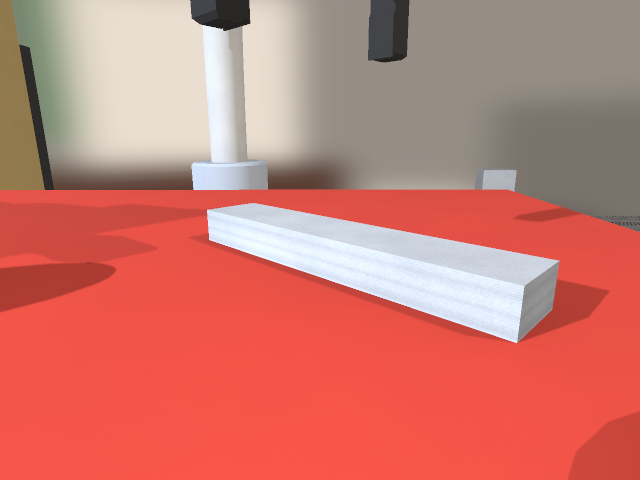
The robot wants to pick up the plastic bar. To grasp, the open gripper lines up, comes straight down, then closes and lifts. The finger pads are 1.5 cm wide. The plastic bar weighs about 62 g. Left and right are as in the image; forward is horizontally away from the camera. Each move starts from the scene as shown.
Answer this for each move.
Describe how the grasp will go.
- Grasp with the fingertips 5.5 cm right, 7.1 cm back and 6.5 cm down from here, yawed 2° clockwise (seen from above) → The fingers miss it, and close on air.
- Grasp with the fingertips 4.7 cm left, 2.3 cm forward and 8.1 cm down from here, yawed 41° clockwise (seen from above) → It slips out as the fingers close.
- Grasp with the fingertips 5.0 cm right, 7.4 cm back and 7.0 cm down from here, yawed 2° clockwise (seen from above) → The fingers miss it, and close on air.
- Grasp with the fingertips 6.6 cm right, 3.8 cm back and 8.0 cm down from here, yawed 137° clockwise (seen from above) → A finger hits the plastic bar on the way in.
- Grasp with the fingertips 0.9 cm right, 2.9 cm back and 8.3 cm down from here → It's held firmly, and lifts cleanly.
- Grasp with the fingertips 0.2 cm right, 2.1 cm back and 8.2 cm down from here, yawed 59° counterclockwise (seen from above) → A finger hits the plastic bar on the way in.
